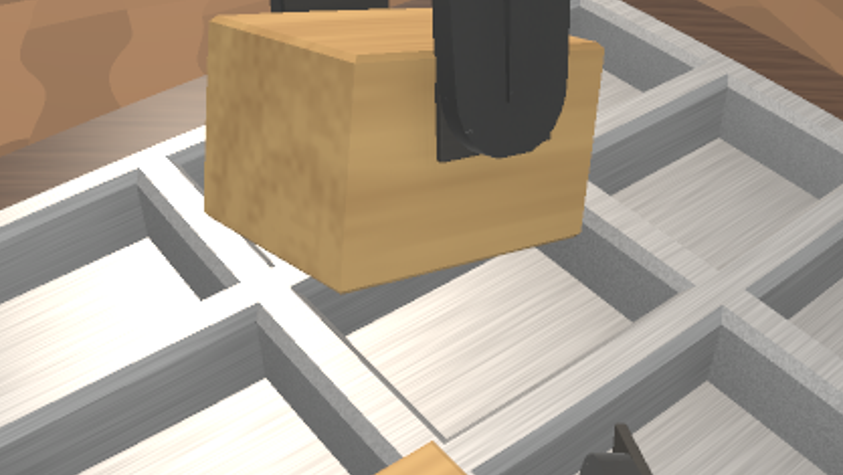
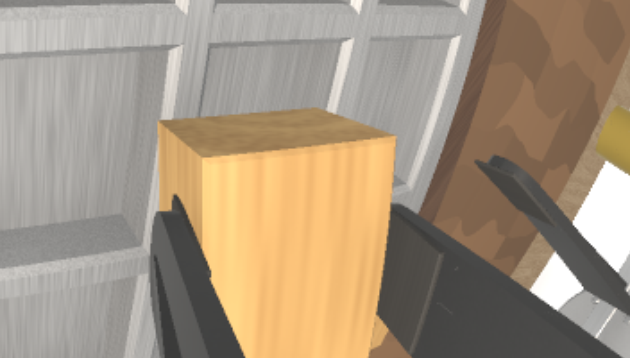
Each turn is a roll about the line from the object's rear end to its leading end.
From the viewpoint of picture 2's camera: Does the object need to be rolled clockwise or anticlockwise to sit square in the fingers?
clockwise

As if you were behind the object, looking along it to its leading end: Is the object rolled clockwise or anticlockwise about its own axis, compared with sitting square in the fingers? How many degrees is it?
anticlockwise, 4°
